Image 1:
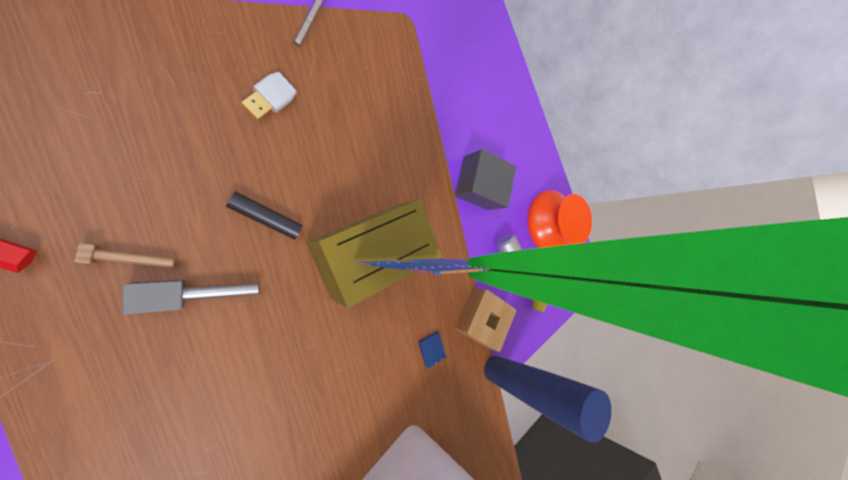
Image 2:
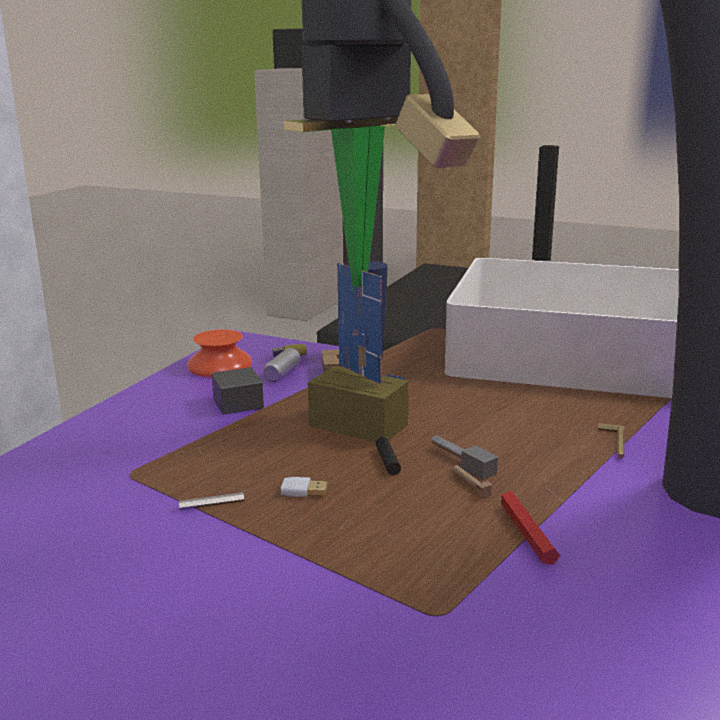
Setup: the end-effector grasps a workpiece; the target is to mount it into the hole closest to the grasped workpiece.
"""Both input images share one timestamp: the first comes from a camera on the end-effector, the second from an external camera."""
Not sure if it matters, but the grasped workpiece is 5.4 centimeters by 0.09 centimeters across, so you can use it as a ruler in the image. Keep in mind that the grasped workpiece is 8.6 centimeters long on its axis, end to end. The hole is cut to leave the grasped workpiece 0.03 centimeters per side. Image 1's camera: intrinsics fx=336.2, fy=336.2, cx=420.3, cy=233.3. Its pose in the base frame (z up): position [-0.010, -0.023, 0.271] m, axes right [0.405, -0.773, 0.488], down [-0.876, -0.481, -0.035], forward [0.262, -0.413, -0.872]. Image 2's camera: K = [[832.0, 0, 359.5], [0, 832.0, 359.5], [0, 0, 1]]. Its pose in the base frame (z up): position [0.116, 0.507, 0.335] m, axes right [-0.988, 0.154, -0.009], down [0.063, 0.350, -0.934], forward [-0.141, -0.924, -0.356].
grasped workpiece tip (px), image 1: (398, 260)
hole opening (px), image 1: (393, 262)
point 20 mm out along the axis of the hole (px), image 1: (408, 263)
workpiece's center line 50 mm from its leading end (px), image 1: (444, 264)
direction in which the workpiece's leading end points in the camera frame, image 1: [-0.49, 0.04, 0.87]
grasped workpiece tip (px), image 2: (359, 374)
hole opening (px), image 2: (362, 377)
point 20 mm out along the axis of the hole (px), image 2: (361, 354)
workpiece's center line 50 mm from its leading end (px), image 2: (359, 314)
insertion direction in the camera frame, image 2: [0.01, 0.93, 0.36]
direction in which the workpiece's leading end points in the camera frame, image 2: [0.01, 0.93, 0.36]
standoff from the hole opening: 2.4 mm
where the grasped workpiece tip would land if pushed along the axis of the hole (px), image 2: (359, 377)
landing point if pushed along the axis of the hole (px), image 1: (396, 260)
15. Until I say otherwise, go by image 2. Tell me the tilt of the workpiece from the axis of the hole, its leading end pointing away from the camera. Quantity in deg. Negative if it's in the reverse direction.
0
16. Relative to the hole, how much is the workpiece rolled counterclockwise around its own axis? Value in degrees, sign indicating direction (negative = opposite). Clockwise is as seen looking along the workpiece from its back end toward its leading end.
-22
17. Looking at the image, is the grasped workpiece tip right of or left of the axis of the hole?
left
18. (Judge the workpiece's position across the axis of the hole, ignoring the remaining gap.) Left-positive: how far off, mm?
1.9 mm
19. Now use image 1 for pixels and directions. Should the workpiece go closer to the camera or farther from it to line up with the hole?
Closer
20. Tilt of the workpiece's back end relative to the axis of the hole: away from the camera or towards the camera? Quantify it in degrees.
0°
